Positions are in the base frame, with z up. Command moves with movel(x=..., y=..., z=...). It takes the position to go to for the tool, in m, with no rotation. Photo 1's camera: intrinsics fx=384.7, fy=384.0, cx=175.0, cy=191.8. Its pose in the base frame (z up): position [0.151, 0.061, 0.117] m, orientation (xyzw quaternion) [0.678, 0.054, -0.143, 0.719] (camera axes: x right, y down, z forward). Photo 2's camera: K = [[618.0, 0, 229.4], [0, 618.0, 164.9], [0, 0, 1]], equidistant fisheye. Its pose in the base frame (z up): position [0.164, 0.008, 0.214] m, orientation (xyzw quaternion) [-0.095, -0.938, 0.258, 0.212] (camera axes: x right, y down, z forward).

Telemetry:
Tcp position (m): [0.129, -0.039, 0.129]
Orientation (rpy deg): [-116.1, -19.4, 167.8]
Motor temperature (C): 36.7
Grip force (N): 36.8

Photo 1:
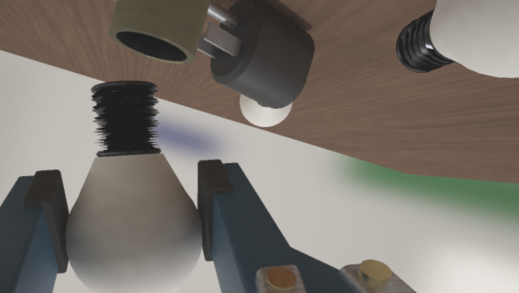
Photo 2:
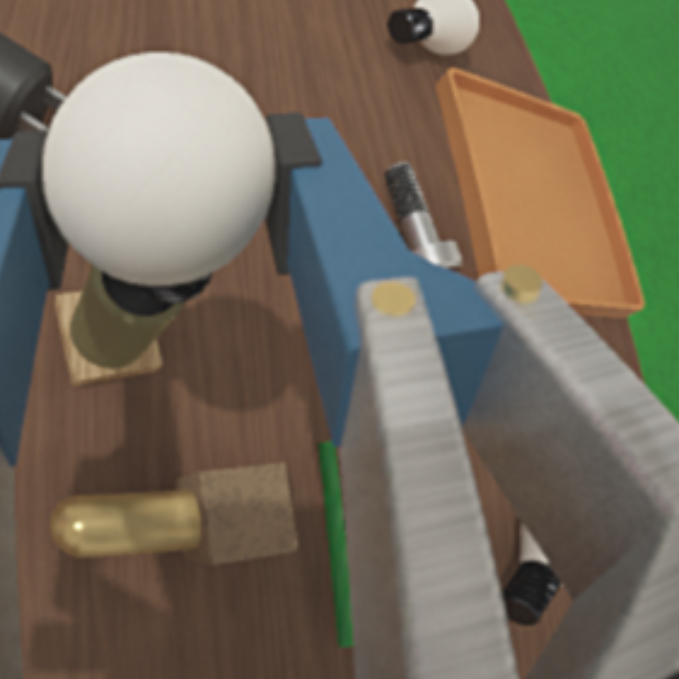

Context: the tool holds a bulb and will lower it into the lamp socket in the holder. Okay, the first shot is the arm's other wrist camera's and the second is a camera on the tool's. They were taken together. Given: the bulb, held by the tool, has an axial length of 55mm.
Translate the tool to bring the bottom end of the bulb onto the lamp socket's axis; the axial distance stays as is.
movel(x=0.132, y=-0.042, z=0.129)
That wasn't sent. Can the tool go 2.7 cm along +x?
movel(x=0.156, y=-0.039, z=0.129)
